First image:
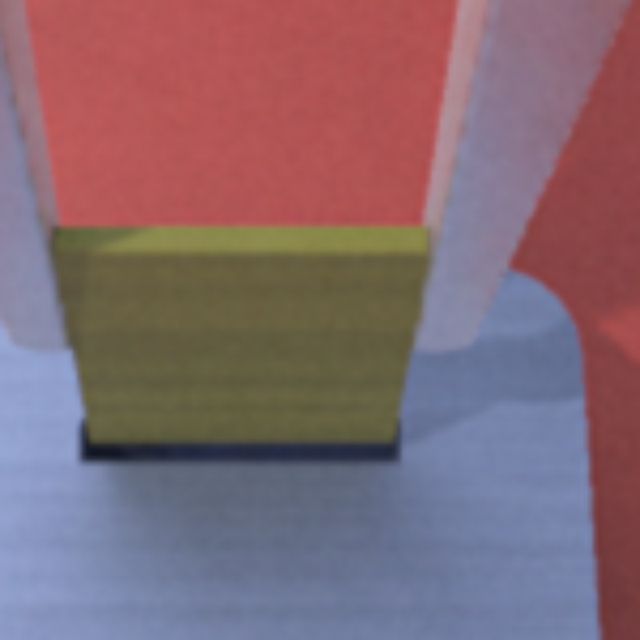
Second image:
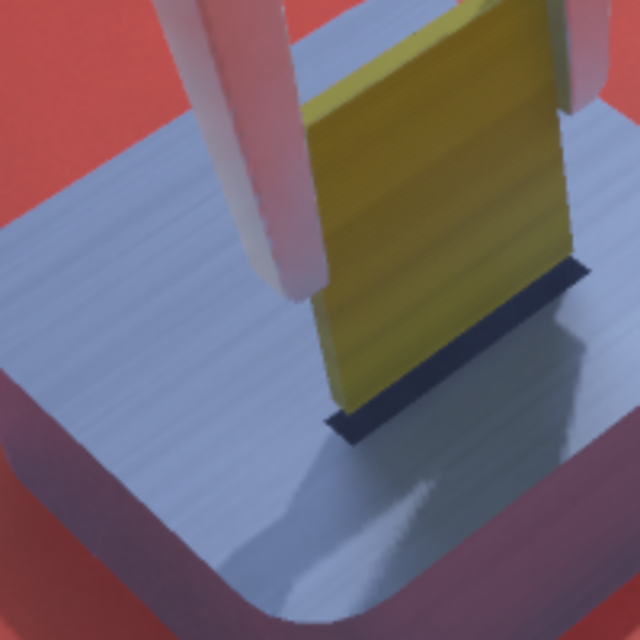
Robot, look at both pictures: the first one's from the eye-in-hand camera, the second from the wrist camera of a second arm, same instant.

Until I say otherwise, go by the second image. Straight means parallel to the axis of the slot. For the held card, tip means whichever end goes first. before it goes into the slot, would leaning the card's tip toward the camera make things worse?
no
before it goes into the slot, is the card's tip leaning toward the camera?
no
